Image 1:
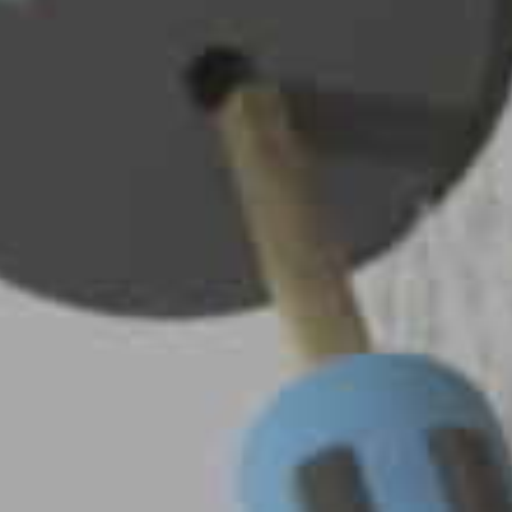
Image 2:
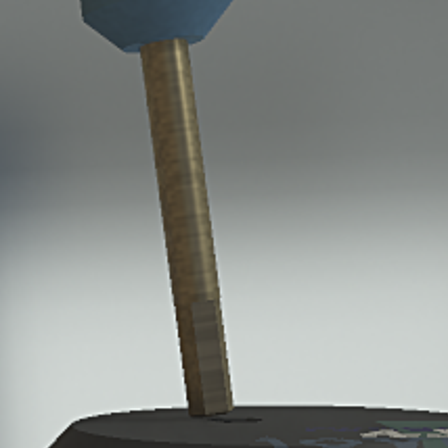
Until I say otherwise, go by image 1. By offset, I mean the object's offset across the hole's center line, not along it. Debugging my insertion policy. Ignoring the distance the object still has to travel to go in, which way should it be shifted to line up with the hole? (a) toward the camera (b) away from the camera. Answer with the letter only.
a
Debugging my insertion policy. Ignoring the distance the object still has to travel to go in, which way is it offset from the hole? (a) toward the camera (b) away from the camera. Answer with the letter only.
b
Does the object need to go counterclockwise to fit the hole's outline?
No
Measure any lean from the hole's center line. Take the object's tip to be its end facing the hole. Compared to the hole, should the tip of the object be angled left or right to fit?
Right.
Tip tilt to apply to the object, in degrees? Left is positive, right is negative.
-7.0°
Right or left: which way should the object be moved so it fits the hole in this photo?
left
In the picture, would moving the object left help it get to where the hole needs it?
Yes
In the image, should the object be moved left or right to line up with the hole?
Left
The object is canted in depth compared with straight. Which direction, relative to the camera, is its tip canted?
Toward the camera
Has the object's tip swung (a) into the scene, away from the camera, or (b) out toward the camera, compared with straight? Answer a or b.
b
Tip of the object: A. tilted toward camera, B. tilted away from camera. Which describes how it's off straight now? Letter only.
A
